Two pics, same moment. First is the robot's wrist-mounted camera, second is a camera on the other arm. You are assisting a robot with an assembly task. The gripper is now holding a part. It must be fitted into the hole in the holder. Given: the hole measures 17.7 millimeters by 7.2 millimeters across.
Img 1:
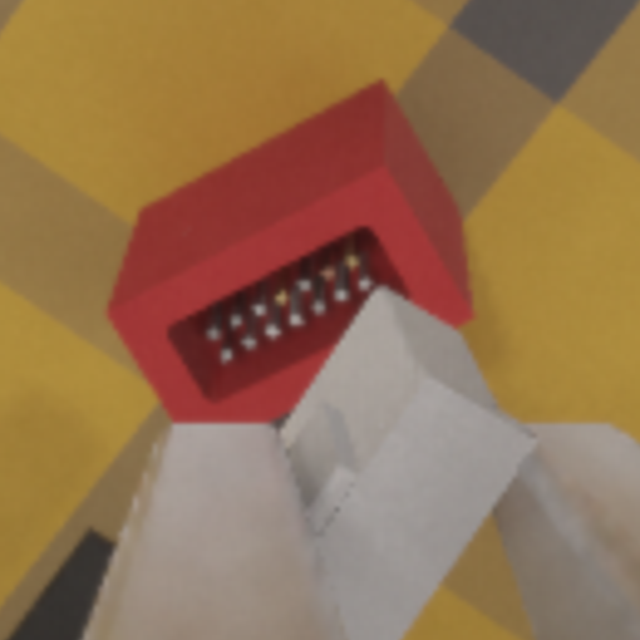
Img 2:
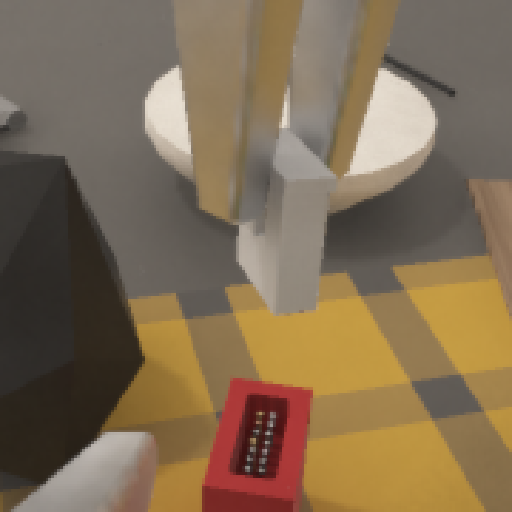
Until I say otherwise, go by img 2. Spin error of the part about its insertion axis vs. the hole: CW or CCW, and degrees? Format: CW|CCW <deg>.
CCW 27
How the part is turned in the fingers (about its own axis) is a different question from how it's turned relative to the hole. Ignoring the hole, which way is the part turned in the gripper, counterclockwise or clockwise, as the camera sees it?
It's turned clockwise in the gripper.
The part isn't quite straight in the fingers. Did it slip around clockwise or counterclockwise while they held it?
It slipped around clockwise, 32 degrees.
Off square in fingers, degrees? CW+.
+32°
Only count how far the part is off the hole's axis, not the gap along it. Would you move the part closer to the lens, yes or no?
Yes
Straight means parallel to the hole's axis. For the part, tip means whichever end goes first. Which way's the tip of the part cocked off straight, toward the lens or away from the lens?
Toward
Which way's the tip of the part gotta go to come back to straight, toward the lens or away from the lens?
Away
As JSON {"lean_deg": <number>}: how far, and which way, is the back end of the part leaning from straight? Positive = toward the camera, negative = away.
{"lean_deg": -8}
